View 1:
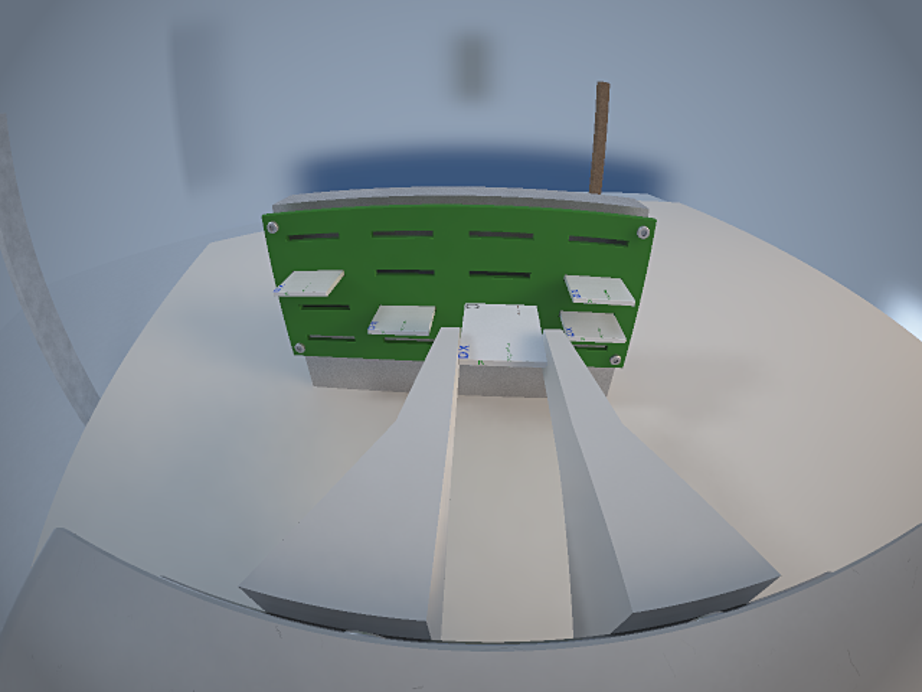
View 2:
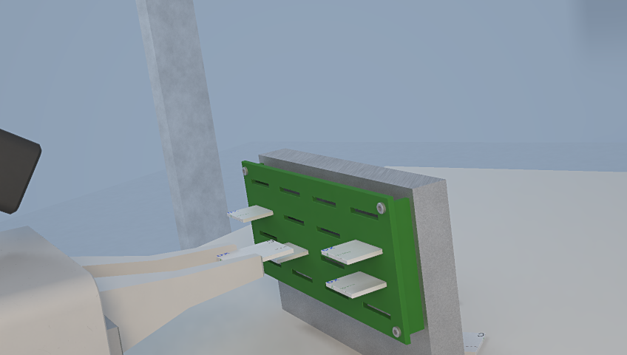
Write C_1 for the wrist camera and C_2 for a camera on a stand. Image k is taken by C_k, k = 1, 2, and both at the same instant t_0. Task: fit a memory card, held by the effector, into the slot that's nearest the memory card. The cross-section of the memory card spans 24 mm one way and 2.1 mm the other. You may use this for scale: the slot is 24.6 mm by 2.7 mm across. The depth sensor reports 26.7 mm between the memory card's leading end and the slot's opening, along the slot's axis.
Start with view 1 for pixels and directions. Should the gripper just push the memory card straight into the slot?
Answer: Yes. It's lined up and straight, so guide it straight in.
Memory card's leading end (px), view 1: (500, 306)
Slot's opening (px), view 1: (499, 275)
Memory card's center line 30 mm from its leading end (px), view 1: (502, 359)
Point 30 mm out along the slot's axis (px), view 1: (501, 311)
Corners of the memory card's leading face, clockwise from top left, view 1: (465, 302), (536, 305), (535, 310), (465, 308)
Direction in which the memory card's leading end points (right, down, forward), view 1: [0.07, -0.56, 0.83]
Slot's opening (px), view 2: (327, 232)
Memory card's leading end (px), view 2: (282, 245)
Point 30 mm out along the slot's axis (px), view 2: (277, 247)
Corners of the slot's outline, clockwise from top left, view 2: (315, 226), (339, 234), (340, 239), (316, 230)
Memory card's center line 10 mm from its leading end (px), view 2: (265, 251)
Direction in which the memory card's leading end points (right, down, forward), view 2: [0.86, -0.22, 0.46]
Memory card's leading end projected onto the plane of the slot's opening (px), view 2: (327, 232)
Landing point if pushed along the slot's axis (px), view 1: (499, 275)
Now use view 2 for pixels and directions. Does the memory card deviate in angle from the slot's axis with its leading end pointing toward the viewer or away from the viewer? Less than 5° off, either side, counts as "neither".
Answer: neither
